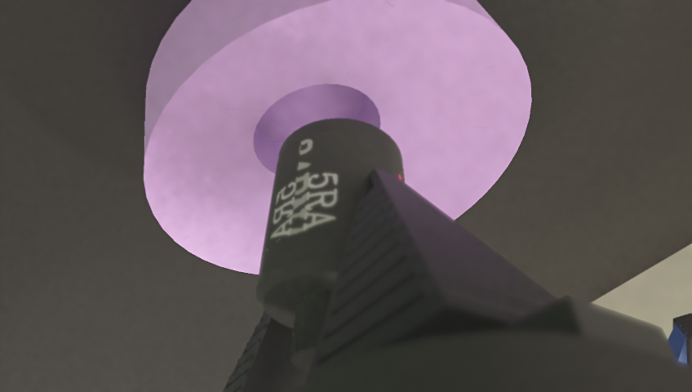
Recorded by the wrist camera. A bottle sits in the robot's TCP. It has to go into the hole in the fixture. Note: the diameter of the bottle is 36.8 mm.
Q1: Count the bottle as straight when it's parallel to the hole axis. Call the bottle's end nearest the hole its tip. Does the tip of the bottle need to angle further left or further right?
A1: Further left
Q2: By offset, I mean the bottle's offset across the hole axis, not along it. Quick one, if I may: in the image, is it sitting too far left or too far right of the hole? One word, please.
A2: right
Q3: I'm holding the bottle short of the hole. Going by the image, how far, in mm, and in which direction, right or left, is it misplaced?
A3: 4.0 mm, right
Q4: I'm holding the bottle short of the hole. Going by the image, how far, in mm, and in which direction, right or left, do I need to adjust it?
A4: 4.0 mm, left
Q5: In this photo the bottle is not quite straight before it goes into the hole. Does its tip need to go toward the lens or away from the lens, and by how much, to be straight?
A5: Toward the lens, 6°
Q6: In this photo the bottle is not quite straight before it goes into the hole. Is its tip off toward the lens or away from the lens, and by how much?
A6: Away from the lens, 6°
